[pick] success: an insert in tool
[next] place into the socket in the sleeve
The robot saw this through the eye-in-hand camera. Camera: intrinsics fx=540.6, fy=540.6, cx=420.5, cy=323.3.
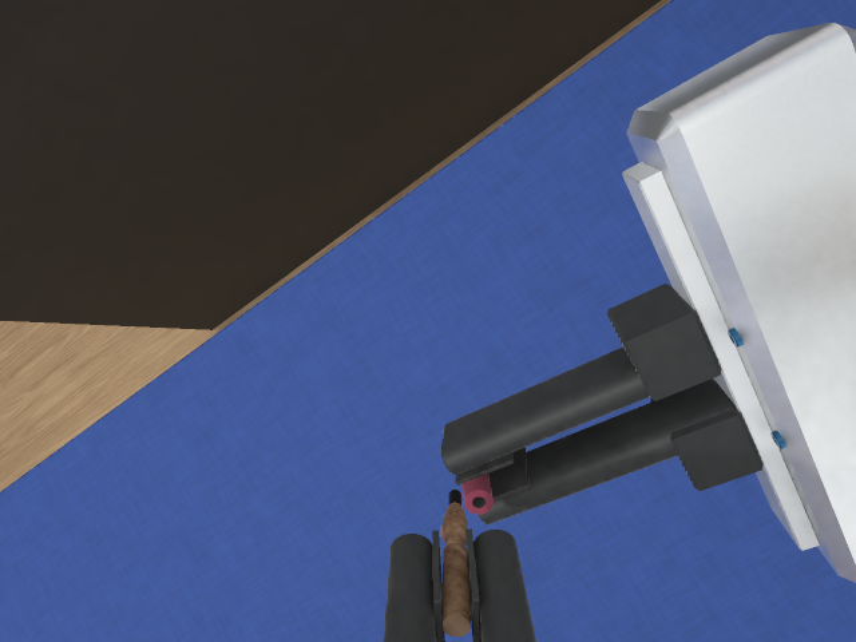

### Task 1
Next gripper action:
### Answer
Swing the insert's rear end 2 degrees right, pivoting on its tip. Shift the insert 6.7 mm right and 7.6 mm farther from the camera. Then guide it straight in.
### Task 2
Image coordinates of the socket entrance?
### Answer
(478, 502)
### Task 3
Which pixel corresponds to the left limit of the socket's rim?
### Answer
(472, 503)
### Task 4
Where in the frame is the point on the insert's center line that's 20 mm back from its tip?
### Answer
(455, 544)
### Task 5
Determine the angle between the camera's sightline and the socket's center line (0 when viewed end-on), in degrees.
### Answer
38
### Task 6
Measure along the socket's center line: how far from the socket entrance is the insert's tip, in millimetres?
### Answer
5.3 mm
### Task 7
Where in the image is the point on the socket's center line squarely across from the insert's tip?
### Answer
(480, 514)
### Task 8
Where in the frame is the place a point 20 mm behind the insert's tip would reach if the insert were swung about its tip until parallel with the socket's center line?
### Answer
(458, 544)
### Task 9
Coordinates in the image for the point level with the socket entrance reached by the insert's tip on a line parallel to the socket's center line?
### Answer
(454, 483)
